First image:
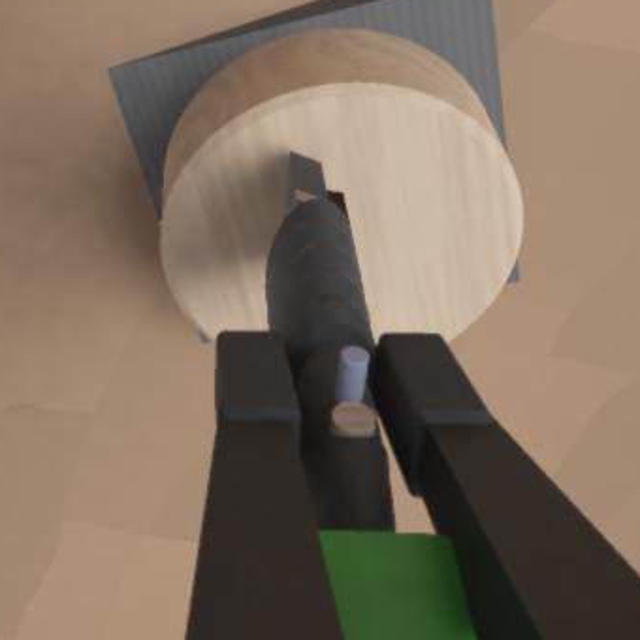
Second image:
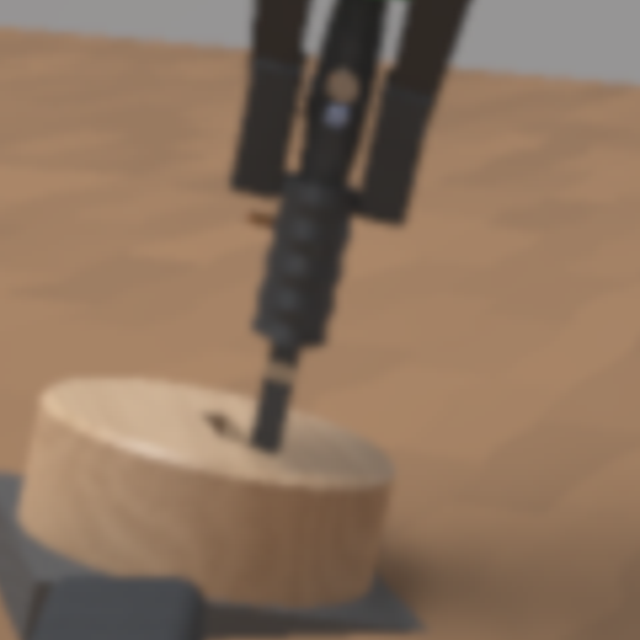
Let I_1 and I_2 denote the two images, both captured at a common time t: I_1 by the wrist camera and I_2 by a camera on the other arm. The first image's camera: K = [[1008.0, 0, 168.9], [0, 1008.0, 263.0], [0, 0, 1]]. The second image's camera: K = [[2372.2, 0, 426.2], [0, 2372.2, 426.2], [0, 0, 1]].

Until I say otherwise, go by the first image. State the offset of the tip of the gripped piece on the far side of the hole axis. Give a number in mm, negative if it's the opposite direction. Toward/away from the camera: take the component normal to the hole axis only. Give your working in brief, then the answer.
The first image: tip at (299, 206), hole at (336, 239)
The second image: tip at (265, 441), hole at (226, 428)
Let g be the gap along the axis, d the offset away from the first image's camera, and s the offset to the right in the first image
s ≈ -3.6 mm
In the first image it looks -4.6 mm out along the axis: 0.59 g + 0.81 d + 0.02 s = -4.6
In the second image it looks -0.5 mm out along the axis: 0.98 g + 0.2 d - 0.04 s = -0.5
Solving: g = 0.6 mm, d = -6.0 mm
Answer: -6.0

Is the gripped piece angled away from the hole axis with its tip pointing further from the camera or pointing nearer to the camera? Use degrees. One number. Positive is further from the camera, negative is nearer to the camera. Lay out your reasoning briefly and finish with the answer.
If it were straight, the gripped piece would be seen about 34° from end-on
It's seen about 34° from end-on
Its rear end leans 34 - 34 = 0°
Answer: 0

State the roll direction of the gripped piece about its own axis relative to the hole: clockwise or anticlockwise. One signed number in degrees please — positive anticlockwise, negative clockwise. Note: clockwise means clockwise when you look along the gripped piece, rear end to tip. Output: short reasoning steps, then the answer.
Across its tip, its midline runs from (284, 206) to (314, 206)
Matched to the hole, that would run from (285, 209) to (314, 203)
So it's rolled about 16° clockwise
Answer: -16

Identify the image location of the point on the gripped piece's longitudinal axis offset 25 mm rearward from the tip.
(320, 351)

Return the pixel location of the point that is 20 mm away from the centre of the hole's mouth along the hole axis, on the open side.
(357, 351)

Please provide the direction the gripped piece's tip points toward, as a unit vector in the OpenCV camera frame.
[0.02, -0.60, 0.80]

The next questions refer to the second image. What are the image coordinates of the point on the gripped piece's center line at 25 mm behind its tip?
(310, 234)

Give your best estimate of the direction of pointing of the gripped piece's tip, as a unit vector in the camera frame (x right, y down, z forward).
[-0.22, 0.96, 0.17]

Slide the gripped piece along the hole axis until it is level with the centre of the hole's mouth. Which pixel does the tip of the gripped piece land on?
(264, 445)

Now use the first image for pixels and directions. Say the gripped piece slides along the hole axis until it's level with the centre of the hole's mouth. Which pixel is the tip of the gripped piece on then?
(299, 203)

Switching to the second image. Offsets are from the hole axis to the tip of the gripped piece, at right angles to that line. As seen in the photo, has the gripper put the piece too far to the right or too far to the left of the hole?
It has put it too far to the right.

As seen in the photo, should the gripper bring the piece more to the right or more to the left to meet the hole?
It should bring it more to the left.
